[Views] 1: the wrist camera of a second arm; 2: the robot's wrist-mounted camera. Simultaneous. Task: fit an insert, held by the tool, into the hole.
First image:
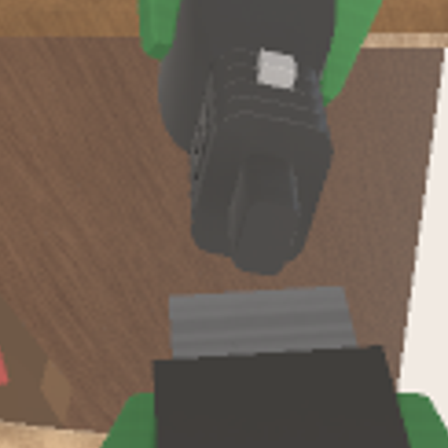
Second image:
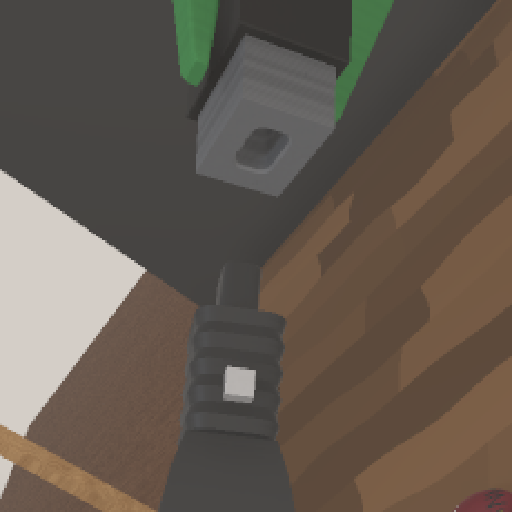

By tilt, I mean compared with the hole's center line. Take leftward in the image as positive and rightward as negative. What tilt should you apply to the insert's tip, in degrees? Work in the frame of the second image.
2°
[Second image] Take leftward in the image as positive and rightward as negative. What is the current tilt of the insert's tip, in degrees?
-2°
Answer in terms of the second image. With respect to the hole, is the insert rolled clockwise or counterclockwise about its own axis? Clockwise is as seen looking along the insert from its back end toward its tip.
Counterclockwise
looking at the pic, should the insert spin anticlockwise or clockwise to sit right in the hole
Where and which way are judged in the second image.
clockwise
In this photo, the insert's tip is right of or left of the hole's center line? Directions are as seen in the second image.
Left
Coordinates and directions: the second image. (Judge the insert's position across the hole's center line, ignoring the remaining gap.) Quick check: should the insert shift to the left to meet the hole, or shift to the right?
It should shift to the right.
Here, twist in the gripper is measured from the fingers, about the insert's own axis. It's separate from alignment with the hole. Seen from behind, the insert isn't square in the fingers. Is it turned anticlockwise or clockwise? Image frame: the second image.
clockwise
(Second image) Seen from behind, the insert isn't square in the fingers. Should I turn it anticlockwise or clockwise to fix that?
anticlockwise
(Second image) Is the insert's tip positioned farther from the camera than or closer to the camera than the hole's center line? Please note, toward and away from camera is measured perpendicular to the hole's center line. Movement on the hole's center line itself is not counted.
Closer
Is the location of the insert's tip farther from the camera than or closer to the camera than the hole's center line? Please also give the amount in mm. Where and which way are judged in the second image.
Closer, 1 mm
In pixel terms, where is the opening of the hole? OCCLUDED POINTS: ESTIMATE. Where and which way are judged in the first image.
(257, 375)
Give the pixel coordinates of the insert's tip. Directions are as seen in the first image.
(266, 239)
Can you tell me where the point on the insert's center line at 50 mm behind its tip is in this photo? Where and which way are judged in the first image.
(242, 25)
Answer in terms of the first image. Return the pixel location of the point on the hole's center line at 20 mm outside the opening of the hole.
(237, 246)
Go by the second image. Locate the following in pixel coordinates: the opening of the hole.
(261, 151)
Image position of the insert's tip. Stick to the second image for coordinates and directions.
(239, 277)
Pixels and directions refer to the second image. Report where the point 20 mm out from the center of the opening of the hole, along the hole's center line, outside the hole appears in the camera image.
(257, 278)
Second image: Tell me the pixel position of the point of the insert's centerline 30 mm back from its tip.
(222, 485)
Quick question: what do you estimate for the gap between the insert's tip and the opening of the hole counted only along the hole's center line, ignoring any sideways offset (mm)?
21 mm
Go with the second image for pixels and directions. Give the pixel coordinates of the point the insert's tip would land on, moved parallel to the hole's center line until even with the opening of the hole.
(244, 146)
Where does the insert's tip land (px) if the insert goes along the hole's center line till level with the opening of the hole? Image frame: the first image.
(289, 371)
